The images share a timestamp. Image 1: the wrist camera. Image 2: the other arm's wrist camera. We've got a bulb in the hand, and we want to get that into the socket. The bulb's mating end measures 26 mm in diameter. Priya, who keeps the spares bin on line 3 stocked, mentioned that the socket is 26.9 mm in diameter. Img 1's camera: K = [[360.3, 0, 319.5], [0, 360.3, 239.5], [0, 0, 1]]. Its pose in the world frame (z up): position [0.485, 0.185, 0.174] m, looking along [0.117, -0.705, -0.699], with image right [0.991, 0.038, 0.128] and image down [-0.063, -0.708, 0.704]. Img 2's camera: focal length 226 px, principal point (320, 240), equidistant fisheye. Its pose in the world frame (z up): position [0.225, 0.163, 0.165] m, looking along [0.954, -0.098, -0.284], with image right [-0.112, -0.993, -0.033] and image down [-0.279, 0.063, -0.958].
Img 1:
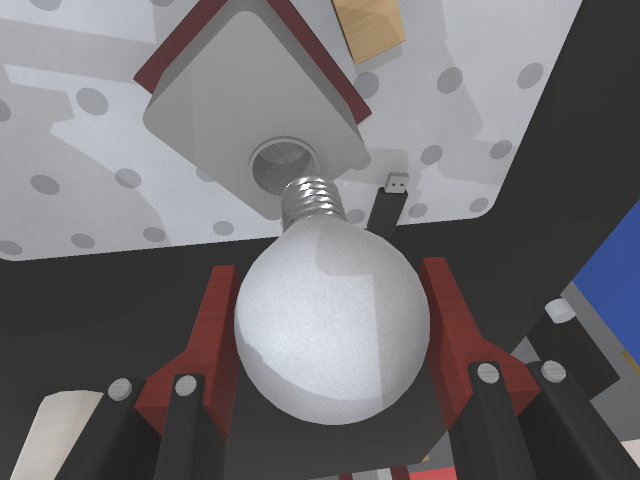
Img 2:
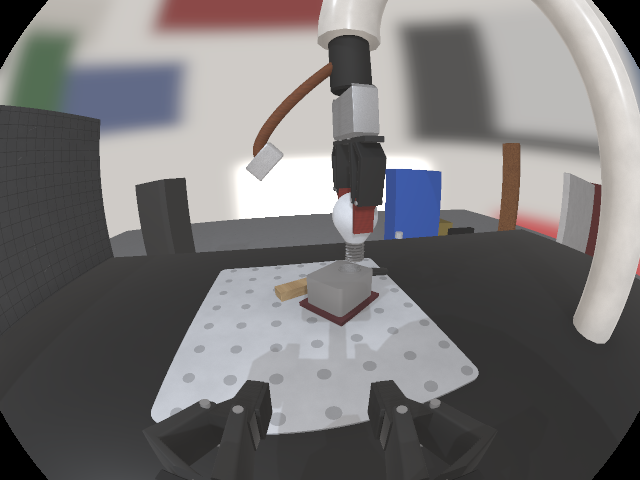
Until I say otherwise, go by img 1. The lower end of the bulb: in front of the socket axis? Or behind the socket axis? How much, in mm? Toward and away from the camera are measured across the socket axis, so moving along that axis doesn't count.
10.2 mm behind

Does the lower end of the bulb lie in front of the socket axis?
no

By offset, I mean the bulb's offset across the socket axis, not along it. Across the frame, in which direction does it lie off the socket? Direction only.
right

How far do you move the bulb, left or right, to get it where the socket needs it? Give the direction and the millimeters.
9.1 mm left

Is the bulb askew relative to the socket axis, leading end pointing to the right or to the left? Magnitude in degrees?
0.0°

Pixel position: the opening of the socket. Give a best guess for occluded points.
(284, 170)

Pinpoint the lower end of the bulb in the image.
(310, 197)

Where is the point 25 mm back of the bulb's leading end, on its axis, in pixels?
(317, 239)

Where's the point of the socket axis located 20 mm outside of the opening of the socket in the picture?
(287, 200)

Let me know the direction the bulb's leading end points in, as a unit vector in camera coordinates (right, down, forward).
[-0.13, -0.71, 0.70]

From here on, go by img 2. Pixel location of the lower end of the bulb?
(354, 259)

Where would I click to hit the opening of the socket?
(349, 267)

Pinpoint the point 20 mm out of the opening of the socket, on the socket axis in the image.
(349, 253)

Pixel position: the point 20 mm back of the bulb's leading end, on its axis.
(354, 244)

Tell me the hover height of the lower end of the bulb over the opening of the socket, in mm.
7.7

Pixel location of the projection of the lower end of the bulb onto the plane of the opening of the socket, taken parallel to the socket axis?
(354, 264)

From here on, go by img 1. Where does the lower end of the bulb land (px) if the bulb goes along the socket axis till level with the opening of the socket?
(308, 187)

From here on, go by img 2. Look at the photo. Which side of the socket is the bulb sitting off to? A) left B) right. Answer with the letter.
B

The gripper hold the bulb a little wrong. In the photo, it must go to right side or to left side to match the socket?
Left side
